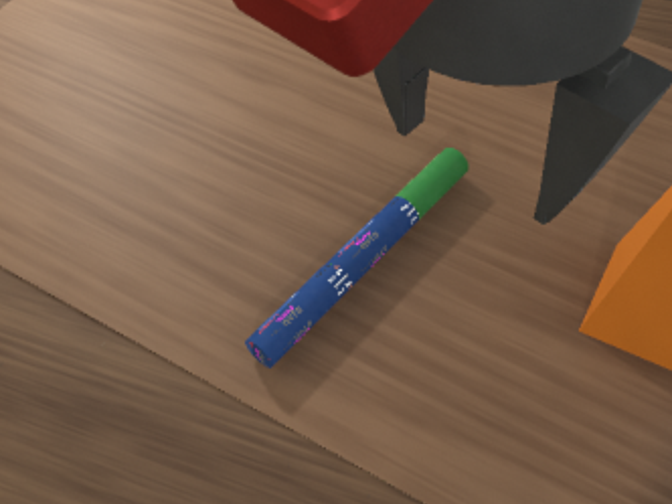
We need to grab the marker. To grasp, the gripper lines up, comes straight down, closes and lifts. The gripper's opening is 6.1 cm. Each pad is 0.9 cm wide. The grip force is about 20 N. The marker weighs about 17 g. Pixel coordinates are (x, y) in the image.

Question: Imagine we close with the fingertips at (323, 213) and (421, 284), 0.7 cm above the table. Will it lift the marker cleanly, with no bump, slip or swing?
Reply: Yes
